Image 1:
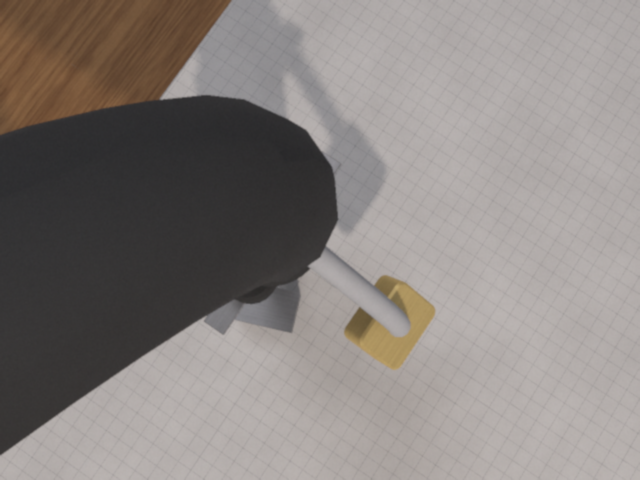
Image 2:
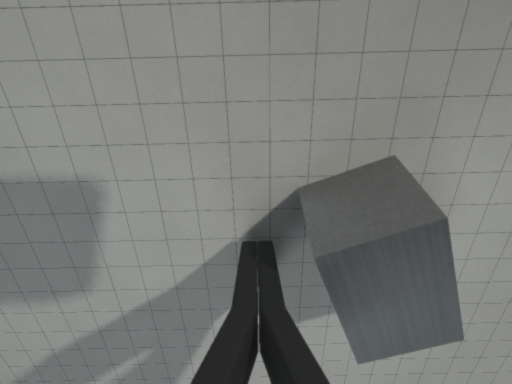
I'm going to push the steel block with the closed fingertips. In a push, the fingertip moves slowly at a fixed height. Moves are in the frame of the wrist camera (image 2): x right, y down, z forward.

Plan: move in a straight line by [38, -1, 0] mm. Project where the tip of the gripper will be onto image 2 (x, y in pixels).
[372, 260]

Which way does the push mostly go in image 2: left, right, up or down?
right

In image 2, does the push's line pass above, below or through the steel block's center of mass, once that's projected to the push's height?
Below it

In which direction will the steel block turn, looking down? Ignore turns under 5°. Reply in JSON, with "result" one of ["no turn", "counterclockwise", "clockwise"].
{"result": "counterclockwise"}
